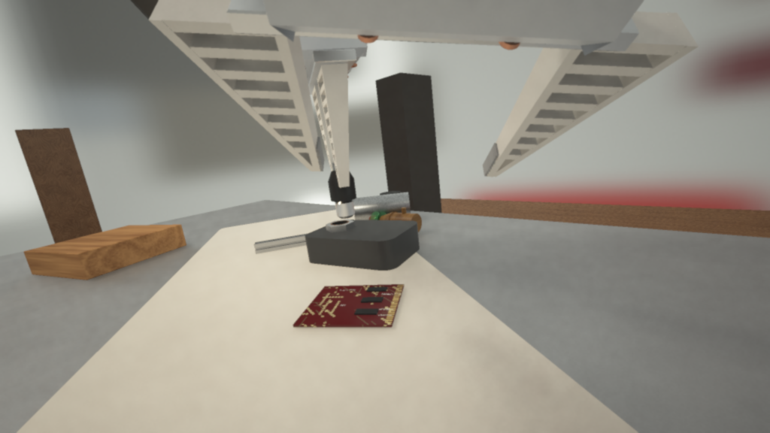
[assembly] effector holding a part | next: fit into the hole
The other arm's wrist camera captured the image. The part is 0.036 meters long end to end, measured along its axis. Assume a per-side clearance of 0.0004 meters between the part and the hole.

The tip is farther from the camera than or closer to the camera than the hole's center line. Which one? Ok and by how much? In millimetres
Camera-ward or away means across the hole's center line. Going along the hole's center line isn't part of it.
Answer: Hard to tell from this view: somewhere between 54 mm closer and 36 mm closer. A closer look or another angle would help.
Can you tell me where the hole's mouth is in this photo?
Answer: (339, 222)
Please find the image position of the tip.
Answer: (346, 216)
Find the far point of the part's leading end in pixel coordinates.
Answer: (345, 215)
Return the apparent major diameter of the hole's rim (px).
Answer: 16
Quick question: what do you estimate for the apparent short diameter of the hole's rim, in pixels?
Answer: 4
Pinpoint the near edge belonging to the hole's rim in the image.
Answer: (340, 224)
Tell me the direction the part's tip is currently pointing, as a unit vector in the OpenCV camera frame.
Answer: [0.10, 0.96, 0.26]
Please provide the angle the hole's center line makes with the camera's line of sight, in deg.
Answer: 77
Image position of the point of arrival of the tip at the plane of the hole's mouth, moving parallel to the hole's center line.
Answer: (348, 233)
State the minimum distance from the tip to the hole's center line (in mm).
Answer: 43
